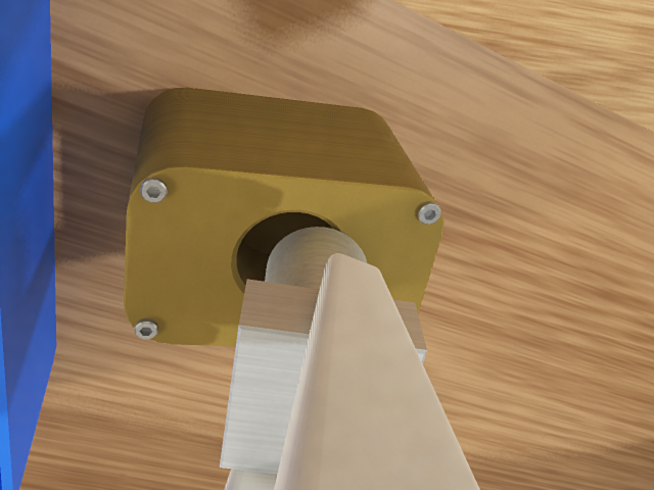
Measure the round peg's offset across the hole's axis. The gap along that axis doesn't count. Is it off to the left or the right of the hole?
right
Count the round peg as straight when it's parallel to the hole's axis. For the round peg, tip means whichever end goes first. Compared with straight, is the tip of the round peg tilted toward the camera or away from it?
The tip is tilted 6.9° away from the camera.
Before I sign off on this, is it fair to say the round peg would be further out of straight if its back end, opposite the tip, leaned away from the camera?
No
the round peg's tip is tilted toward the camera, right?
no
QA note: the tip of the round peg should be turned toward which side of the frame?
Left
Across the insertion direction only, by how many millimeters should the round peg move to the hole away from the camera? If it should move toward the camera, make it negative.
-3.2 mm
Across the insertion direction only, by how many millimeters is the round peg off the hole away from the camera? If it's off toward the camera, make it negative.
+3.2 mm
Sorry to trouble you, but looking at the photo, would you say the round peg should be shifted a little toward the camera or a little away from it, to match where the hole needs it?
toward
